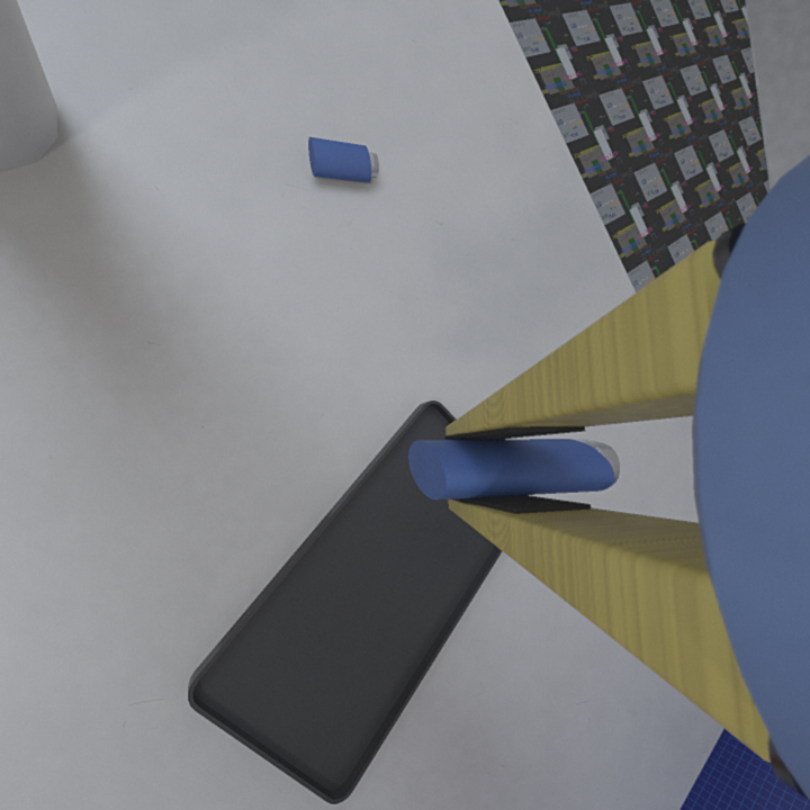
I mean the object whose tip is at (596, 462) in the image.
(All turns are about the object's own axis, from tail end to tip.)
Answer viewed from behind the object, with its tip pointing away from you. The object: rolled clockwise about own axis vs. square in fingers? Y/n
Yes
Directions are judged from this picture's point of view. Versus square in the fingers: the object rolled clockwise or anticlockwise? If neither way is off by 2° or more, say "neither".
Clockwise
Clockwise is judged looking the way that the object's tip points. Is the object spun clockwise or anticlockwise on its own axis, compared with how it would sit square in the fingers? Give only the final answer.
Clockwise
